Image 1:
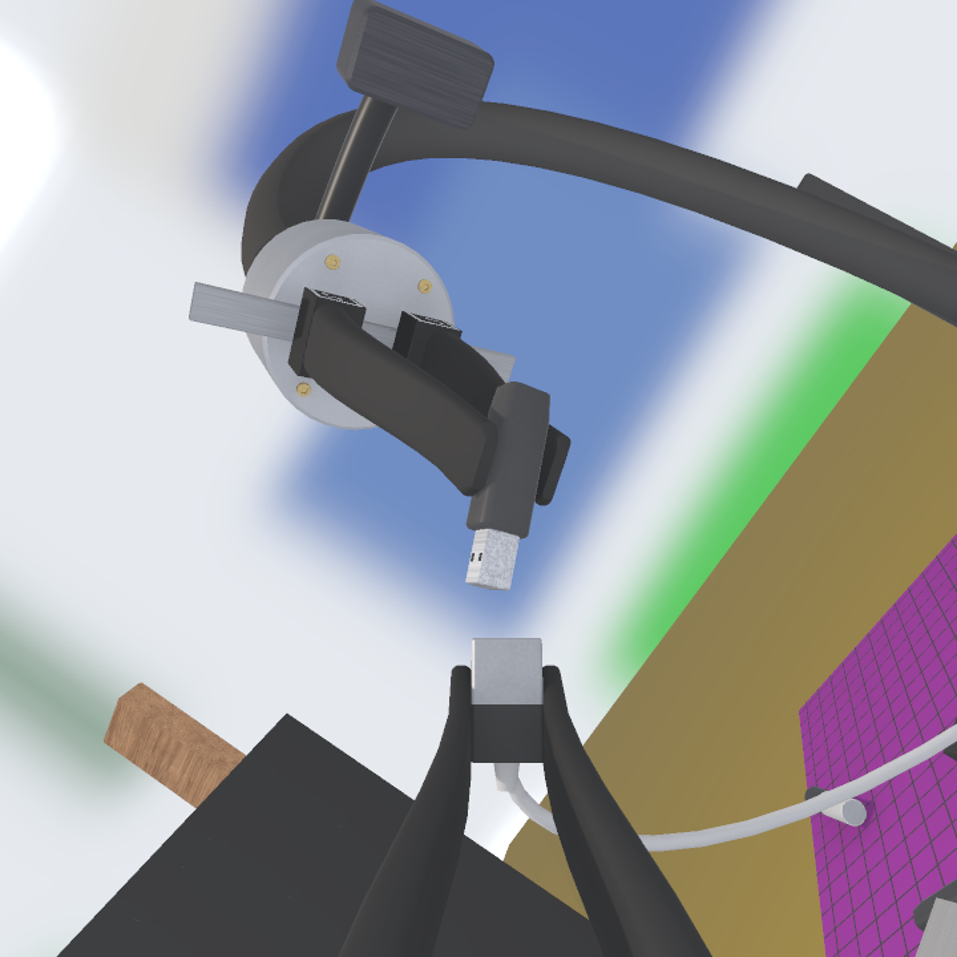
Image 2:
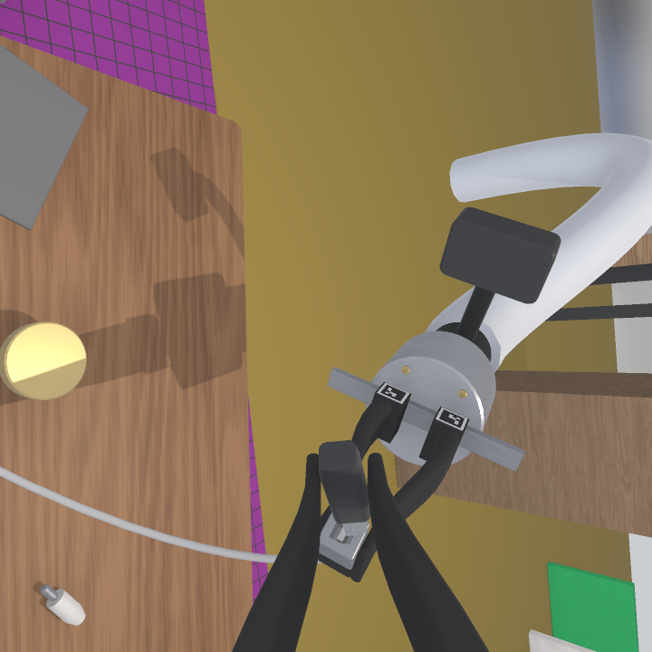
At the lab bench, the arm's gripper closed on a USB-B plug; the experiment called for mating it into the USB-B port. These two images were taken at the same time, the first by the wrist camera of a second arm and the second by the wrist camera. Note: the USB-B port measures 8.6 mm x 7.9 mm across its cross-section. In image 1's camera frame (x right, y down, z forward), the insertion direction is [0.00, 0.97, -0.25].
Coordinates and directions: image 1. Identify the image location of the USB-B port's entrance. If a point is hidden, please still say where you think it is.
(505, 639)

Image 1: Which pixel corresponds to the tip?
(485, 587)

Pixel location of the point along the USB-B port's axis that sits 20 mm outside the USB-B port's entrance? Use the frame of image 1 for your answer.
(504, 546)

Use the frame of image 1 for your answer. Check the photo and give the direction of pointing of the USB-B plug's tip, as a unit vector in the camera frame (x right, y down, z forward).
[-0.19, 0.95, -0.23]

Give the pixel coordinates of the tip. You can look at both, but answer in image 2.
(356, 524)

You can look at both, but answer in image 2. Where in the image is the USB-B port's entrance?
(343, 531)

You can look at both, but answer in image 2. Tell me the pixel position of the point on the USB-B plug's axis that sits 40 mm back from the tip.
(339, 464)

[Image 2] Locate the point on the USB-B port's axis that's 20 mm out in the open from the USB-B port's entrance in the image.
(345, 511)

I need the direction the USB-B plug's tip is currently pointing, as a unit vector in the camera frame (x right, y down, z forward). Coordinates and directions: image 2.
[0.16, 0.70, 0.70]

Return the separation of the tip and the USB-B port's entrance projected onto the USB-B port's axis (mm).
11 mm

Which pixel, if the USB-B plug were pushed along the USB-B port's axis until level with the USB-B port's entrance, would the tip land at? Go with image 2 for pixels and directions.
(355, 534)

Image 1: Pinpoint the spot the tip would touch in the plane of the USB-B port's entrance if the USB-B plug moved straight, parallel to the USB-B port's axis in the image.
(486, 639)

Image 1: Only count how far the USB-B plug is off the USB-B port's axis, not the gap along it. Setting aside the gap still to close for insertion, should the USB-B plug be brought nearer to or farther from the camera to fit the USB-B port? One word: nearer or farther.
farther

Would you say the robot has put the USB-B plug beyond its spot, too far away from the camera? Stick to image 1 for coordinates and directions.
No

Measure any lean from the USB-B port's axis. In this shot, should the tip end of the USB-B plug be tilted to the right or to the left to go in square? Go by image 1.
It should be tilted to the right.

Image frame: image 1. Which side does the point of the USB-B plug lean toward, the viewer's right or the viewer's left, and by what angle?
The viewer's left, 11°

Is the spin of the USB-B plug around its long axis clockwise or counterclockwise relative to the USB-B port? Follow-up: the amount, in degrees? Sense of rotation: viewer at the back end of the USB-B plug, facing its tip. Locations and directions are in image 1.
counterclockwise, 29°

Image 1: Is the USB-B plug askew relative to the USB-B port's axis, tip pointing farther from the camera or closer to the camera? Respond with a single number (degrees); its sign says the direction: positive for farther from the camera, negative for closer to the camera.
0

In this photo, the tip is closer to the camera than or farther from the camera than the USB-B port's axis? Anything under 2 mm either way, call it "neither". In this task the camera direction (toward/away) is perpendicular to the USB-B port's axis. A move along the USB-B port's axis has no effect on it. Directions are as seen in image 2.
neither

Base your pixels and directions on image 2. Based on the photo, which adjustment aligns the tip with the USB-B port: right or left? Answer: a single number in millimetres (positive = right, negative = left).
-4

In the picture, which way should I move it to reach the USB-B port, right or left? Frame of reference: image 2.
left
